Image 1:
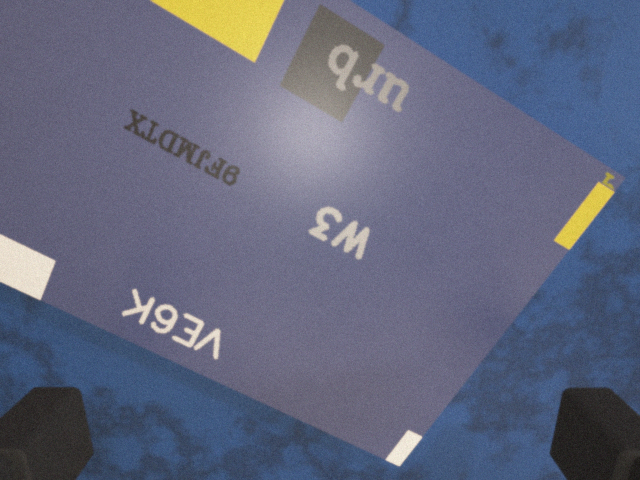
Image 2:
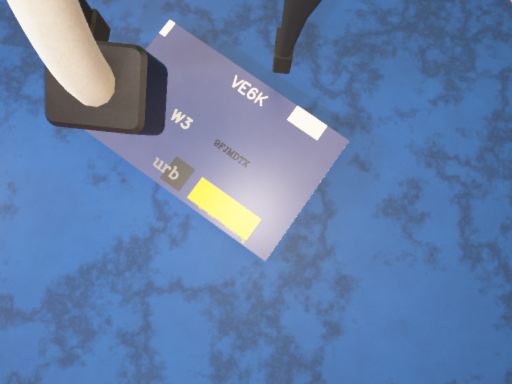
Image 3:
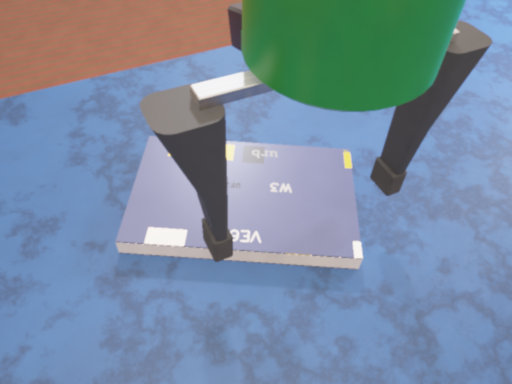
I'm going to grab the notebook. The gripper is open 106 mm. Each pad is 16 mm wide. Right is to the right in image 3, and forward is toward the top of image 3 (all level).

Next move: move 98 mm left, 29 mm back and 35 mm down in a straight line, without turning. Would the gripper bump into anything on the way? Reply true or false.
true
